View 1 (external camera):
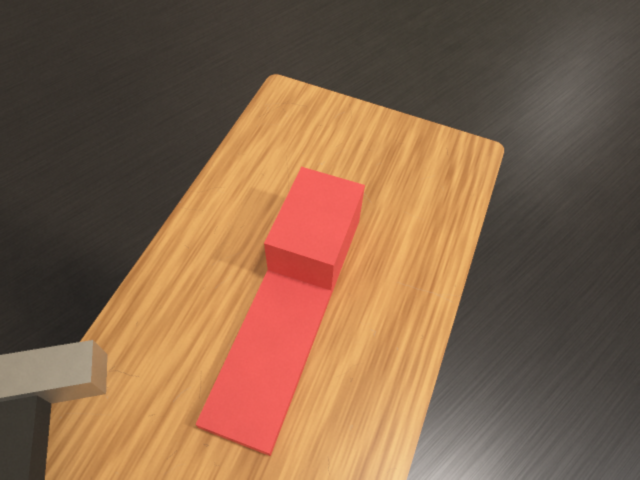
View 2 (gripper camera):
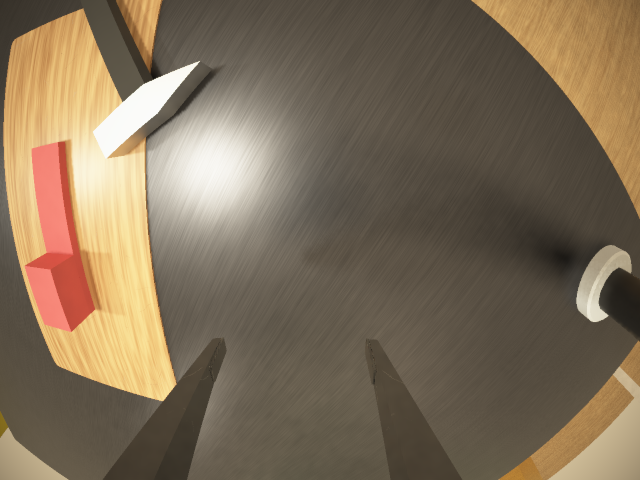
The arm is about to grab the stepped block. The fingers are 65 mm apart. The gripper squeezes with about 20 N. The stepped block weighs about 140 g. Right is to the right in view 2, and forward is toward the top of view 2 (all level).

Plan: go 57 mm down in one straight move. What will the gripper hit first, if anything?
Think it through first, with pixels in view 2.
Path of the gripper's tip: (294, 346) to (299, 288)
Height above the table: 94 mm to 37 mm
Nothing is in the way.
Answer: Nothing
